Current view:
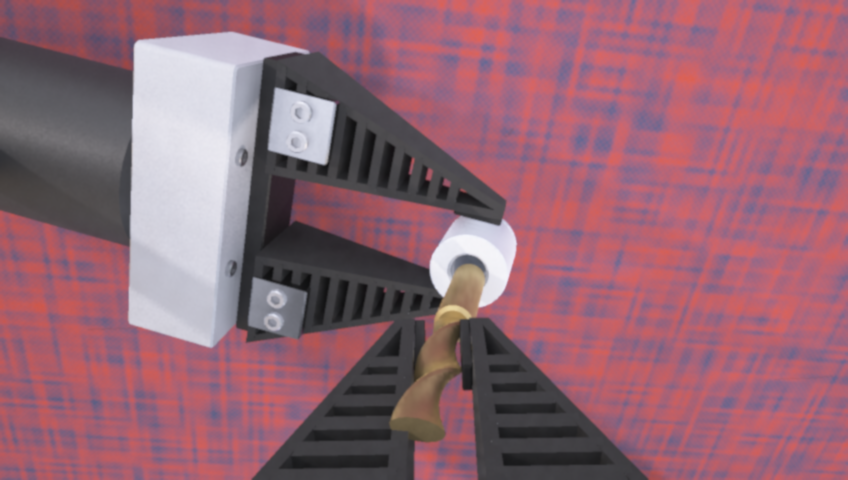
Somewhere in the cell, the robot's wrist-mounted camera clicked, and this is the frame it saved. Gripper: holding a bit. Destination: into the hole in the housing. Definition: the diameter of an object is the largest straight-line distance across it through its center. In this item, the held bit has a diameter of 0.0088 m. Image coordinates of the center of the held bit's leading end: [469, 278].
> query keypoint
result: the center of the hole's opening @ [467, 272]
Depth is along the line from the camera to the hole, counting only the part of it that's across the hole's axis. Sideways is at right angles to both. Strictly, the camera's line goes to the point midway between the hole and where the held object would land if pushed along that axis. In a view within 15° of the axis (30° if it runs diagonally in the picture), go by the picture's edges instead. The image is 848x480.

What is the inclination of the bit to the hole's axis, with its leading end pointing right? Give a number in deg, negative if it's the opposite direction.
-1

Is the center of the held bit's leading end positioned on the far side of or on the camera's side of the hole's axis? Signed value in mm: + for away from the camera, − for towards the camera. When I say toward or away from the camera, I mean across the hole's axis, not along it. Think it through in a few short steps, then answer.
Leading end at [469, 278], hole at [467, 272]
Gap along the axis ≈ 0.6 mm
Pushed straight in, it lands at [469, 277]
Its miss has a component of 3.5 px away from the camera
Scale that way ≈ 3.27 px/mm
Offset = 3.5 / 3.27 = 1.1 mm
Answer: 1.1

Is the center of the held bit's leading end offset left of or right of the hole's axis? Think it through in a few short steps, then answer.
Leading end at [469, 278], hole at [467, 272]
Gap along the axis ≈ 0.6 mm
Pushed straight in, it lands at [469, 277]
Its miss has a component of 3.6 px right
Scale that way ≈ 3.63 px/mm
Offset = 3.6 / 3.63 = 1.0 mm
Answer: Right

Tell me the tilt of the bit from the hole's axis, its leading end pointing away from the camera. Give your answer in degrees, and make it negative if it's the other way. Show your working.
If it were straight, the bit would be seen about 26° from end-on
It's seen about 18° from end-on
Its back end leans 26 - 18 = 8° towards the camera, so its leading end points away from the camera
Answer: 8

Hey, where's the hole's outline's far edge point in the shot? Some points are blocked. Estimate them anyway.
[461, 287]

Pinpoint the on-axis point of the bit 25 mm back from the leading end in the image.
[458, 309]
